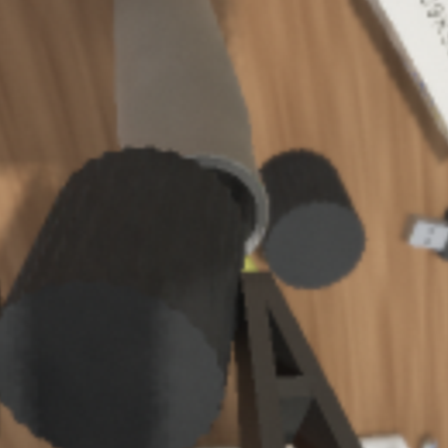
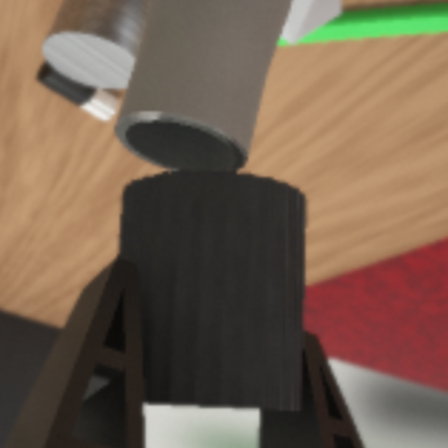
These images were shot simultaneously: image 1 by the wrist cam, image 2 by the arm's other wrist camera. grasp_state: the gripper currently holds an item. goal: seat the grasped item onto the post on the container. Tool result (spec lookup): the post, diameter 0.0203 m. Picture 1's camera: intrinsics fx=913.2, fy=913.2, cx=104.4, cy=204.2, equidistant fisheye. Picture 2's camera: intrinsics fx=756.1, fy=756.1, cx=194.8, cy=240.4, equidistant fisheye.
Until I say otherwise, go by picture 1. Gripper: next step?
Swing the item's rear end 11.8 degrees to the right, pivoting on its leading end. Shift the item 0.76 cm to the right and 0.13 cm away from the viewer. Then slide it straight on.
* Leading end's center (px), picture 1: (148, 234)
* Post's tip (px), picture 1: (200, 217)
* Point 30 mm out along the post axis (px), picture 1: (222, 347)
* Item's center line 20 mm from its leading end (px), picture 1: (121, 321)
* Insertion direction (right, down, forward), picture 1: [0.00, -0.49, 0.87]
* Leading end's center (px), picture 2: (214, 197)
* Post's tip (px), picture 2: (179, 148)
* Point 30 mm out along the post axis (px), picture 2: (127, 344)
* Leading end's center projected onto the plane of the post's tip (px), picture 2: (221, 168)
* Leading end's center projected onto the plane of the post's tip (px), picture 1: (147, 217)
